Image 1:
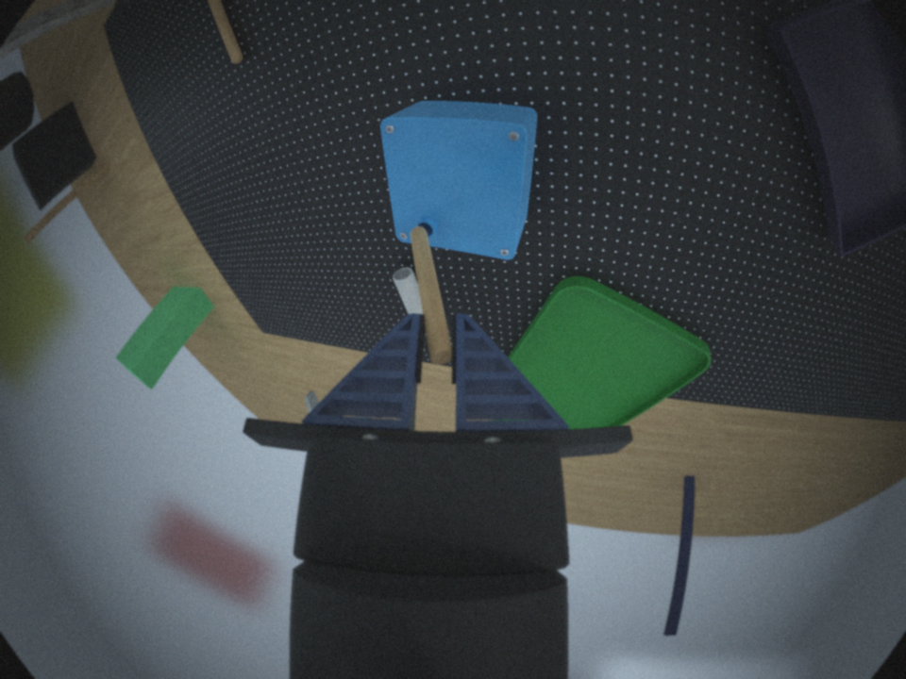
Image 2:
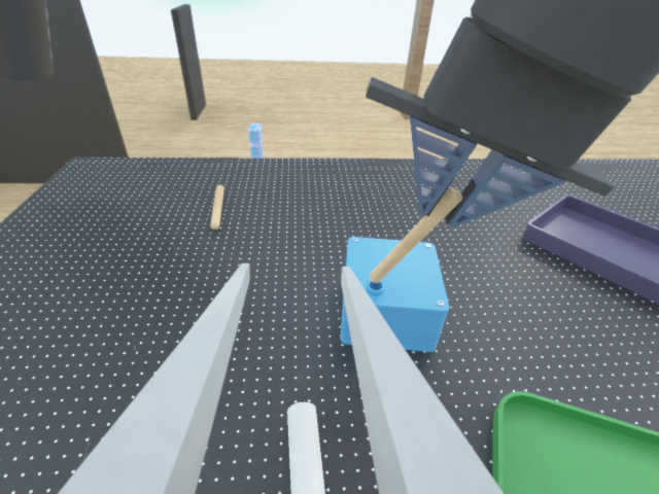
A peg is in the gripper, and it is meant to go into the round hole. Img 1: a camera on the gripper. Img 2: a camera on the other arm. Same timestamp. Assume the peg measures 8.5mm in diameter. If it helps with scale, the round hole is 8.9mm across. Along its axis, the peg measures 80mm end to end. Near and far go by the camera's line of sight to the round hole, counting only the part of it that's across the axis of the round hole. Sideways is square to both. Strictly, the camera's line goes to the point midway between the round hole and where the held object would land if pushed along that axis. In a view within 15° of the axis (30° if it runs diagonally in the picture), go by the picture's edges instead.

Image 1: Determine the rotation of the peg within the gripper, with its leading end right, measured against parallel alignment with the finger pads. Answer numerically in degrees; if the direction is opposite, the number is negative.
-11
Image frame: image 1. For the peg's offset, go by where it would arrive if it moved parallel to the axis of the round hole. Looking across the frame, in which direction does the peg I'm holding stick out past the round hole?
To the left.
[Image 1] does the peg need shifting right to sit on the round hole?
yes
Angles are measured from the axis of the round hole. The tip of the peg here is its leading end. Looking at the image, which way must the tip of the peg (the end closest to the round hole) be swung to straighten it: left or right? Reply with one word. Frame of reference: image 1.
right
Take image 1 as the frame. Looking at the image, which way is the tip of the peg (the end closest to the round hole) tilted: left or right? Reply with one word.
left
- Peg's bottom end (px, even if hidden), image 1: (417, 230)
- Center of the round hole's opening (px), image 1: (424, 230)
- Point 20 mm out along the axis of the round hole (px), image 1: (409, 251)
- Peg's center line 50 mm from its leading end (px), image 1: (430, 297)
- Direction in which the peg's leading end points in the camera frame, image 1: [-0.18, -0.79, 0.59]
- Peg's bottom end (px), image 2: (372, 280)
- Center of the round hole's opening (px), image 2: (375, 285)
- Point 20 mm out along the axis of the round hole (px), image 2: (379, 262)
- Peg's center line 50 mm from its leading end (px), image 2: (421, 230)
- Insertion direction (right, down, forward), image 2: [-0.04, 0.79, 0.61]
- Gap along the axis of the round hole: 3.0 mm
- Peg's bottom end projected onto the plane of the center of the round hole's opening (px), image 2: (372, 283)
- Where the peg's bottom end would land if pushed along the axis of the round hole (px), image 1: (420, 227)
